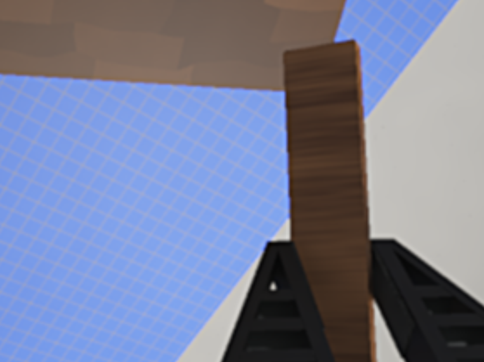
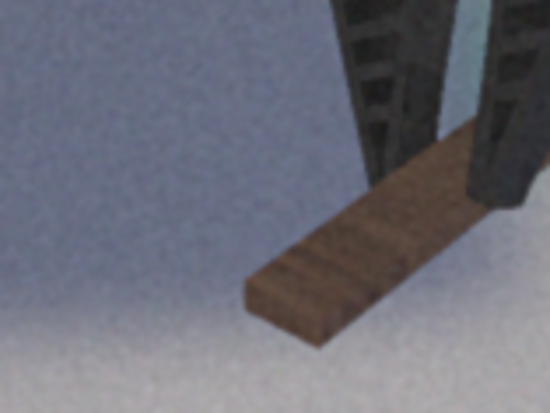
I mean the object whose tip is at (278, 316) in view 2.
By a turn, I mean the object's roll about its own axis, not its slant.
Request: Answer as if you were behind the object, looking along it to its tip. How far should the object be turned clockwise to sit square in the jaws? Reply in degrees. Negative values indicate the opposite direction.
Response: 29
